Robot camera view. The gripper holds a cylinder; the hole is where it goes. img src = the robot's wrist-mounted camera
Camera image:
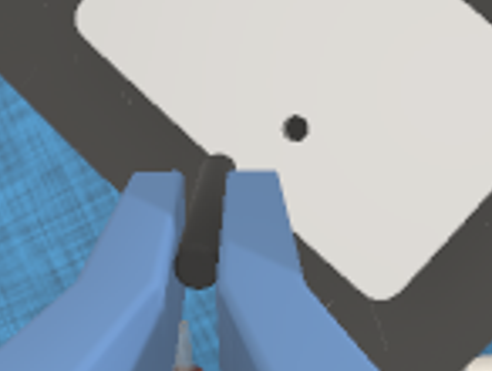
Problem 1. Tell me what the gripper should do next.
Swing the cylinder's tail end 11° left and 10° toward the top of the picture, pivoting on its leading end. Shift the cylinder 2.8 mm toward the top of the picture. Then push it straight in.
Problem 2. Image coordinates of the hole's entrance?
(295, 128)
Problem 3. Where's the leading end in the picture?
(219, 169)
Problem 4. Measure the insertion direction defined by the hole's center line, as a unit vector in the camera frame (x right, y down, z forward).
[0.21, 0.03, 0.98]
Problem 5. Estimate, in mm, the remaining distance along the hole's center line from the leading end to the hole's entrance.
Unclear when looking along the axis: probably 47 to 64 mm. A look from the side would help.
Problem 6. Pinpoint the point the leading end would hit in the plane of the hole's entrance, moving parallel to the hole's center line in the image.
(294, 144)
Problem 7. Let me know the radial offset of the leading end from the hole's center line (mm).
2.8
